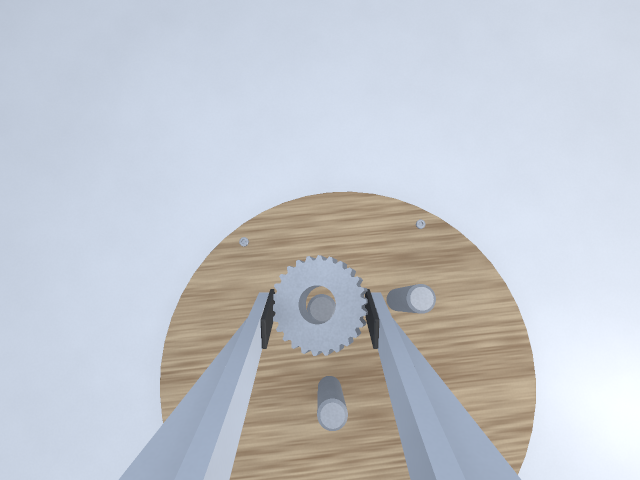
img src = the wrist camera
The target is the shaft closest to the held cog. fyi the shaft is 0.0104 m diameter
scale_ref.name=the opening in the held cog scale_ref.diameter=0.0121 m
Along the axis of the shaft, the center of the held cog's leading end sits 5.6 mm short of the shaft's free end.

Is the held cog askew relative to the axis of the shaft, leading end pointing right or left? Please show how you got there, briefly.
Leading end at [323, 304]
10 mm back along its center line: [315, 304]
If it were straight, that would be at [323, 304]
The difference has a component of 7.8 px left
At about 3.22 px/mm, that's 7.8 / 3.22 = 2.4 mm
Its back end leans asin(2.4 / 10) = 14° that way, so its leading end points right
Answer: right

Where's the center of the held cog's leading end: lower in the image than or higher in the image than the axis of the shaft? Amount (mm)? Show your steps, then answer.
Leading end at [323, 304], shaft at [321, 308]
Gap along the axis ≈ 5.6 mm
Pushed straight on, it lands at [323, 304]
Its miss has a component of 4.7 px up in the image
Scale that way ≈ 2.9 px/mm
Offset = 4.7 / 2.9 = 1.6 mm
Answer: higher, 1.6 mm
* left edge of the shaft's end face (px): [310, 308]
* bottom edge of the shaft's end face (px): [321, 320]
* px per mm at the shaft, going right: 2.9
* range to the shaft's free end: 13.5 cm
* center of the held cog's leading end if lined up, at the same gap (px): [321, 309]
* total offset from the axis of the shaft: 1.7 mm
